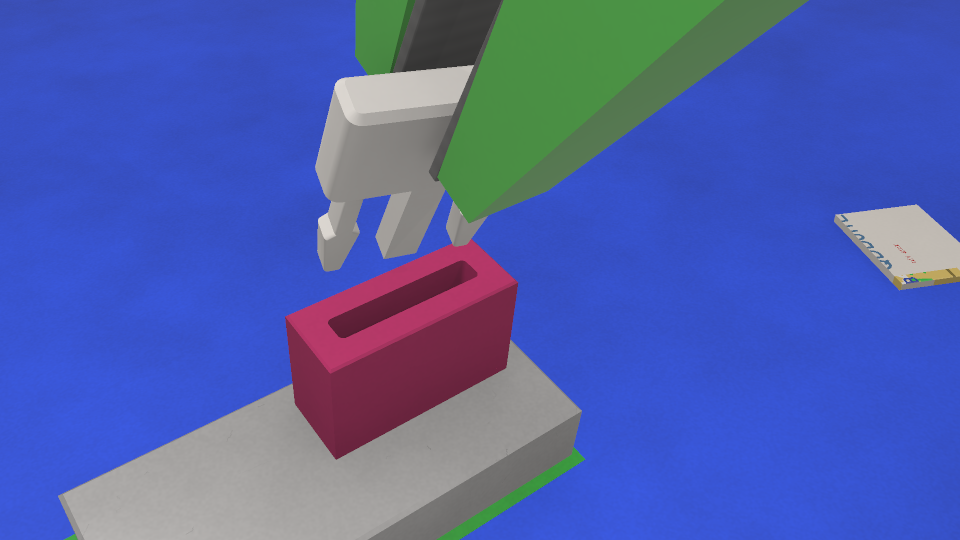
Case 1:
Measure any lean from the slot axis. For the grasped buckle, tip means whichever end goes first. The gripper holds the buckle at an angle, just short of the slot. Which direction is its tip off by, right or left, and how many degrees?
Left, 12.3 degrees

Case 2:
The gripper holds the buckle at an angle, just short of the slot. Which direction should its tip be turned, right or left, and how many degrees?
Right, 12.3 degrees

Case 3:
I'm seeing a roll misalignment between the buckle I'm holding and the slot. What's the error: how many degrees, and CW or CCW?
11.8° CW

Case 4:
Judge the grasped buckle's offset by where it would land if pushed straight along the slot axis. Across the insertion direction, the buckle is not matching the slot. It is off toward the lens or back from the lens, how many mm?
Toward the lens, 2.0 mm.

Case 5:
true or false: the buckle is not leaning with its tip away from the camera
false

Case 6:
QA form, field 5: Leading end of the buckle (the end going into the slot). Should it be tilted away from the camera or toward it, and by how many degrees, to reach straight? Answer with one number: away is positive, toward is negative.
-16.6°

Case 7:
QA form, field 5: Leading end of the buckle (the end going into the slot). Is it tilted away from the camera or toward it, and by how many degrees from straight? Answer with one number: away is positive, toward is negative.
16.6°

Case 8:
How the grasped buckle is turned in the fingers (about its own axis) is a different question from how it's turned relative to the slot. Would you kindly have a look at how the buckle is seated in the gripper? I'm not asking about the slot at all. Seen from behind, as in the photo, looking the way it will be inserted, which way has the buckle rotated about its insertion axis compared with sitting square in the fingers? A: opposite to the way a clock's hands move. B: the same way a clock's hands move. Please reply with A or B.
B

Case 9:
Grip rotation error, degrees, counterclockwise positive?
-11.8°

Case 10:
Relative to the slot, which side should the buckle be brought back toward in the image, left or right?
Right

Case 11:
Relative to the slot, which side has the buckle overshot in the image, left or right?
Left

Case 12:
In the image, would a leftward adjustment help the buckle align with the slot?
No
